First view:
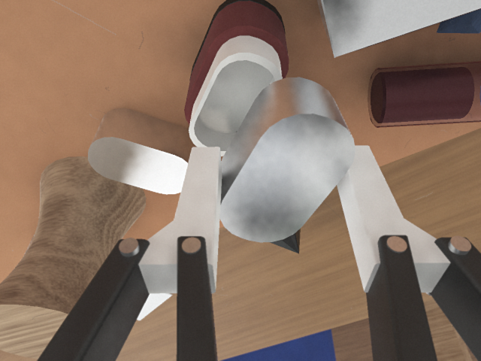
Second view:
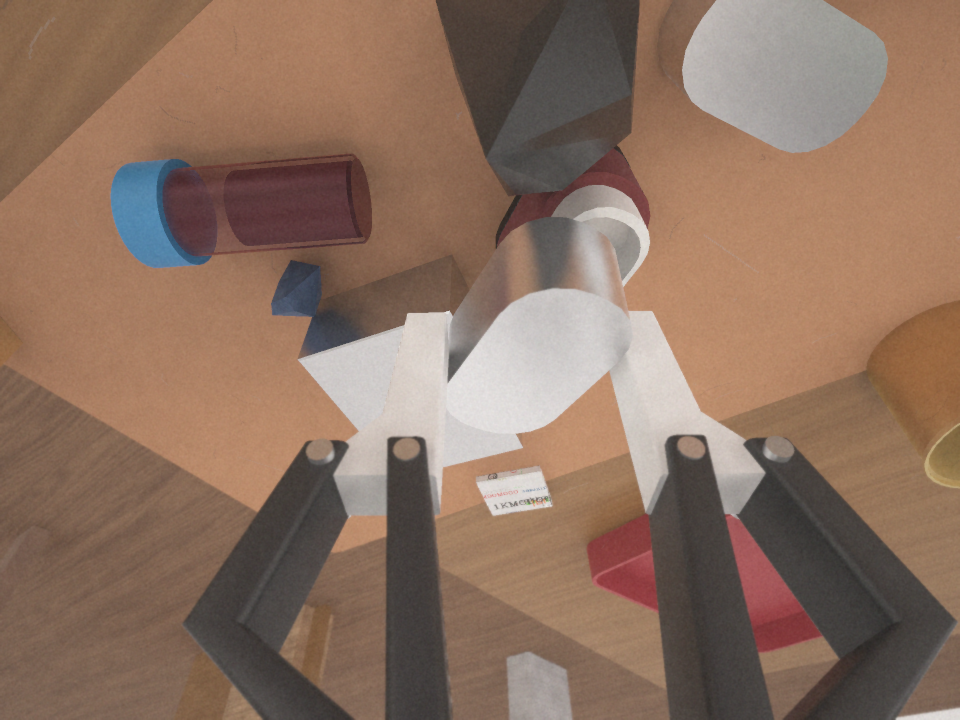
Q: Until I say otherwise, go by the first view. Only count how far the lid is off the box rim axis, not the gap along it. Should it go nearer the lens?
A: Yes
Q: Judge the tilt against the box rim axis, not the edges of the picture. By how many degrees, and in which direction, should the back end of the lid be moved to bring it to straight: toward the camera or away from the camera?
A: 6°, away from the camera
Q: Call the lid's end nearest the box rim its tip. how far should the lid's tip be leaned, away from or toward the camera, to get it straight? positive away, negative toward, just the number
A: -6°
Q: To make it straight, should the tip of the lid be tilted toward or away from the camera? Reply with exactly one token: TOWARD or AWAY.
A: TOWARD
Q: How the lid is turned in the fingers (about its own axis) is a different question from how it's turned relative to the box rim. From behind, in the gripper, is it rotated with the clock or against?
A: with
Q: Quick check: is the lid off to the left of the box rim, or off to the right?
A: It's off to the right.
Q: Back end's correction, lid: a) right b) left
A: b
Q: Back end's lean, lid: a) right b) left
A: a
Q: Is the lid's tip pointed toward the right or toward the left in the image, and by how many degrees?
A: Toward the left, 3°
